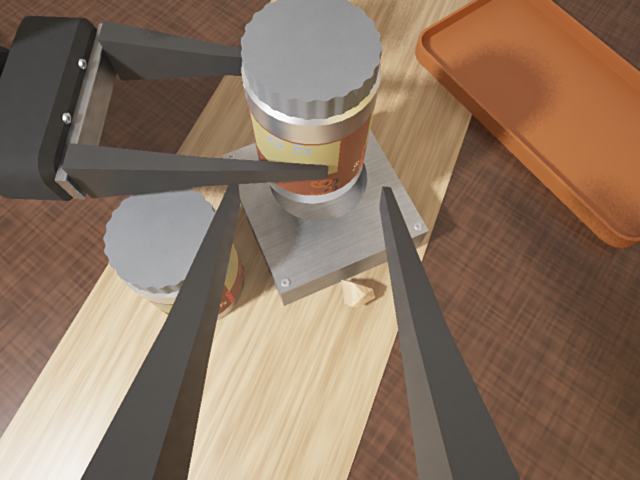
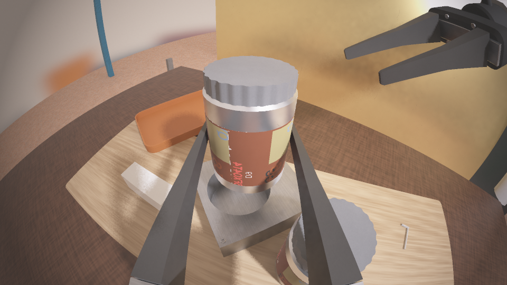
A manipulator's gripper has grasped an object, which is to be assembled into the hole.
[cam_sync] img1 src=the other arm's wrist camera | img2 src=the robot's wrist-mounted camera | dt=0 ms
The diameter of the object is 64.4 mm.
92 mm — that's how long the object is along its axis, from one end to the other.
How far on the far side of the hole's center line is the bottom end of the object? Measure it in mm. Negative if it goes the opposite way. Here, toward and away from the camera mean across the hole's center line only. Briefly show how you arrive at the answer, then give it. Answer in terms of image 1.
Image 1: bottom at (311,158), hole at (318,176)
Image 2: bottom at (248,165), hole at (238,187)
Let g be the gap along the axis, d the offset away from image 1's camera, and s the offset to the right in image 1
s ≈ -4.7 mm
In image 1 it looks 10.9 mm out along the axis: 0.49 g + 0.87 d + 0.01 s = 10.9
In image 2 it looks 9.9 mm across the axis (right is positive): -1.0 d + 0.06 s = 9.9
Solving: g = 40.4 mm, d = -10.2 mm
Final answer: -10.2
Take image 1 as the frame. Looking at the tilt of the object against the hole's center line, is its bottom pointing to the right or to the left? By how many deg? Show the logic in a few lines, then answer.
Bottom at (311,158)
50 mm back along its center line: (311,106)
If it were straight, that would be at (311,106)
The difference has a component of 0.0 px to the right
At about 1.93 px/mm, that's 0.0 / 1.93 = 0.0 mm
Its rear end leans asin(0.0 / 50) = 0° that way
Final answer: 0 deg
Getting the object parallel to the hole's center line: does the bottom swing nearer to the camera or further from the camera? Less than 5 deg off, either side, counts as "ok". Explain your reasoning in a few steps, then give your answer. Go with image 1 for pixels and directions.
If it were straight, the object would be seen about 32° from end-on
It's seen about 32° from end-on
Its rear end leans 32 - 32 = 0°
Final answer: ok
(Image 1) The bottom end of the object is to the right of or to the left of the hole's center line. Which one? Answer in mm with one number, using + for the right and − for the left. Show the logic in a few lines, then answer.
Bottom at (311,158), hole at (318,176)
Gap along the axis ≈ 40.2 mm
Pushed straight in, it lands at (311,188)
Its miss has a component of 6.6 px to the left
Scale that way ≈ 1.41 px/mm
Offset = 6.6 / 1.41 = 4.7 mm
Final answer: -4.7
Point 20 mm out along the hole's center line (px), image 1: (318,161)
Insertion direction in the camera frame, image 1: [-0.02, 0.37, 0.93]
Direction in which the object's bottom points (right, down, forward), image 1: [-0.02, 0.37, 0.93]
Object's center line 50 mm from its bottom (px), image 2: (249,121)
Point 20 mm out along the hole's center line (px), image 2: (238,175)
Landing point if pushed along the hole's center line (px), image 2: (247,190)
